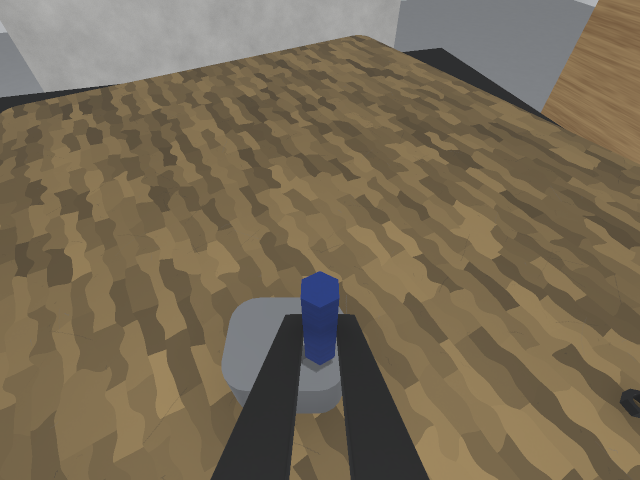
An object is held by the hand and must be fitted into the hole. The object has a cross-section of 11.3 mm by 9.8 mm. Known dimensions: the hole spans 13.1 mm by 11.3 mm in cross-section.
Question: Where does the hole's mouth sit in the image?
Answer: [316, 353]
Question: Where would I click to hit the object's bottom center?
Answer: [319, 349]
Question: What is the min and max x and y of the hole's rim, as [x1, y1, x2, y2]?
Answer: [301, 338, 331, 370]
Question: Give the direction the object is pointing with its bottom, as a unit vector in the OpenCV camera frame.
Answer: [0.00, 0.67, 0.74]
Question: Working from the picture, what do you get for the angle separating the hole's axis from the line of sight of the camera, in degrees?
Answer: 23.1
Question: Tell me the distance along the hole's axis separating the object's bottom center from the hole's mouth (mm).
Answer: 14.2
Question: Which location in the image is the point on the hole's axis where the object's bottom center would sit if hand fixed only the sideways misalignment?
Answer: [315, 336]
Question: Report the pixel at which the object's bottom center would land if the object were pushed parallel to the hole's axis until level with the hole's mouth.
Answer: [319, 365]
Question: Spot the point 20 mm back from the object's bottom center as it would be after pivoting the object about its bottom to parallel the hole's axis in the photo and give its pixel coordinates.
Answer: [319, 320]
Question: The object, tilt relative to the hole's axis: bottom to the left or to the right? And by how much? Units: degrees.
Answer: 0.0°
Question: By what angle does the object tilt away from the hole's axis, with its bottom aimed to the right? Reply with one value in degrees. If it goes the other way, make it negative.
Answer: 0.0
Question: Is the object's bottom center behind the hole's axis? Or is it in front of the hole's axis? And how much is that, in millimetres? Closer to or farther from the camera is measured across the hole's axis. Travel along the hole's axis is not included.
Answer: 4.4 mm in front
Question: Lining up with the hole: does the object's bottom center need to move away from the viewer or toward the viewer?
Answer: away
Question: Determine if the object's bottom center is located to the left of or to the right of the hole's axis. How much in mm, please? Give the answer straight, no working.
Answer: 1.3 mm right
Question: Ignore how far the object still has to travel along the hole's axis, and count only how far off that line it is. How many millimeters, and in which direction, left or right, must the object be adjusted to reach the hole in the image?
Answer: 1.3 mm, left
